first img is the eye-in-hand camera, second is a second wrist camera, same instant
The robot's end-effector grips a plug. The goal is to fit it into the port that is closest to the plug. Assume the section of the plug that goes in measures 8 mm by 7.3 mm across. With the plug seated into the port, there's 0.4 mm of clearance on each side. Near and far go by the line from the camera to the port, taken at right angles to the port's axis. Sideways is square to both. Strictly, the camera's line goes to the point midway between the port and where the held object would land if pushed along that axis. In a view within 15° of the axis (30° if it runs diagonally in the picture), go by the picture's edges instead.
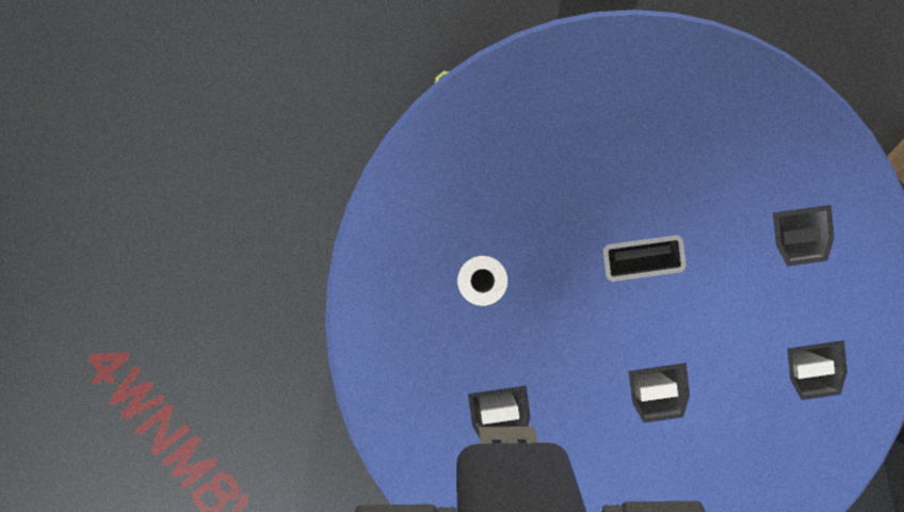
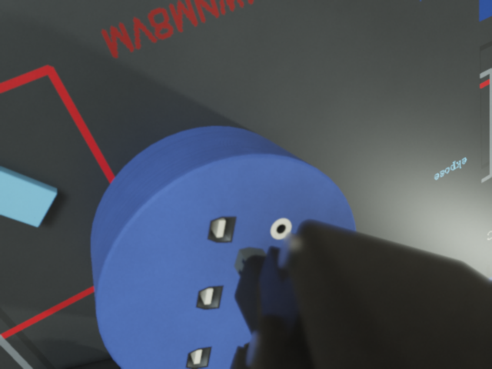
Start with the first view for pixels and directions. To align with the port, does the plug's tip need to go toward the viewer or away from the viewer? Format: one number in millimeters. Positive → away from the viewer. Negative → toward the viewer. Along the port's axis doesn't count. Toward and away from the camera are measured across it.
0.9

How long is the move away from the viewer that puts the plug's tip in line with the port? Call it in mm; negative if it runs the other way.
0.9

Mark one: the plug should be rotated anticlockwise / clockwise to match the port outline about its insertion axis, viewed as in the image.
anticlockwise

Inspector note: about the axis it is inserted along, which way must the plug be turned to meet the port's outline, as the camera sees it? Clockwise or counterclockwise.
counterclockwise

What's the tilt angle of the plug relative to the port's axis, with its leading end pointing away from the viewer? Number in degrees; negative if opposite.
-5.6

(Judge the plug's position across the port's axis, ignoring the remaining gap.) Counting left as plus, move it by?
-0.8 mm

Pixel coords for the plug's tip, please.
[506, 449]

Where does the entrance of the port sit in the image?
[500, 416]

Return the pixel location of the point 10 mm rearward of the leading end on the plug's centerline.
[511, 480]

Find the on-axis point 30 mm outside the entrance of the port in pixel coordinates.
[520, 474]

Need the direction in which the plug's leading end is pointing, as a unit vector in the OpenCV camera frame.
[-0.01, -0.19, 0.98]

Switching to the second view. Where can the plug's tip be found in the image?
[247, 258]

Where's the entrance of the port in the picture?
[221, 229]

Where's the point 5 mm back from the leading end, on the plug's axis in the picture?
[252, 267]

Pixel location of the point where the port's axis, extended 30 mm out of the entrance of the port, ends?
[257, 278]

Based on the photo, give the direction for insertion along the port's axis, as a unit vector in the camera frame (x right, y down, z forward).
[-0.38, -0.36, 0.85]

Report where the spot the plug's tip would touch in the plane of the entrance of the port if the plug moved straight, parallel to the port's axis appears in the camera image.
[224, 227]

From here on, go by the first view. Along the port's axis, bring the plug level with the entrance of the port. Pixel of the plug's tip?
[494, 413]
